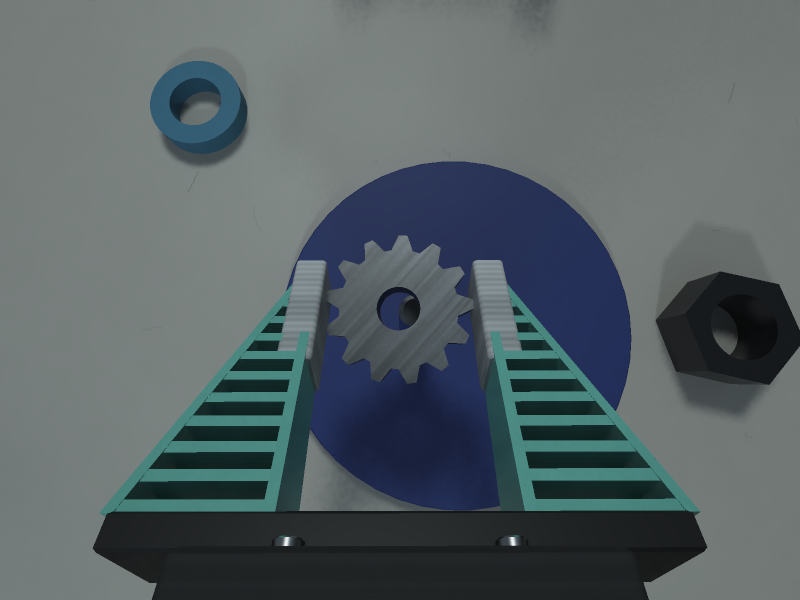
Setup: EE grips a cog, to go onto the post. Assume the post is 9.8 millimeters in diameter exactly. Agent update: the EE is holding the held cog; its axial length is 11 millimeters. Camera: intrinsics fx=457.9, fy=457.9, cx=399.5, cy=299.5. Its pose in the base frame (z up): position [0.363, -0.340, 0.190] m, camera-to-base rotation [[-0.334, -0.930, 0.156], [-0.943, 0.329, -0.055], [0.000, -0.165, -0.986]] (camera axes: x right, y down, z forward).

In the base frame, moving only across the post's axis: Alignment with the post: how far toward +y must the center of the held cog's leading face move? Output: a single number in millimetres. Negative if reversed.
-4.8
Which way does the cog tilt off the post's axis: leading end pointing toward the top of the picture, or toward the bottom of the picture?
Up
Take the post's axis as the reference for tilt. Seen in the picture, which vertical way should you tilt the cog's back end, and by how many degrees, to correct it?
Up, 3°
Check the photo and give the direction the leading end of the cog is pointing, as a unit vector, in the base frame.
[0.03, -0.06, -1.00]
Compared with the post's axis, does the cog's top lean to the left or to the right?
Left
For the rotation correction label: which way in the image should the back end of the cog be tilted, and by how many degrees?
Right, 3°
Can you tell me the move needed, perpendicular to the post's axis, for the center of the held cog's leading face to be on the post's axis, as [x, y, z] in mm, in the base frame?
[0.0, -4.8, 0.0]
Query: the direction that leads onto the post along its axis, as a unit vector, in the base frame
[0.00, 0.00, -1.00]
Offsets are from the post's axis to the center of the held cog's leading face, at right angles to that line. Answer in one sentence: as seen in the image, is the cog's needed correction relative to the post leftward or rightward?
Its needed correction is rightward.
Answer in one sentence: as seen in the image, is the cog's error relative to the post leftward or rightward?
Its error is leftward.
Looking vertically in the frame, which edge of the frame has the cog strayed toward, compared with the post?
The bottom edge
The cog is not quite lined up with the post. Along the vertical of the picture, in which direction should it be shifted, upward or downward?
Upward
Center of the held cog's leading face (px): (400, 312)
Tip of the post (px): (415, 310)
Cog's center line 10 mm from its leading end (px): (398, 308)
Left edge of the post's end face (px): (403, 310)
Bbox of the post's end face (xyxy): [403, 298, 427, 322]
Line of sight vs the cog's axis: 6 deg
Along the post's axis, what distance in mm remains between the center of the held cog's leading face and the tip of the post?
Unclear from nearly end-on: roughly 2 to 17 mm. A look from the side would help.
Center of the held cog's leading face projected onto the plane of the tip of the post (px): (400, 315)
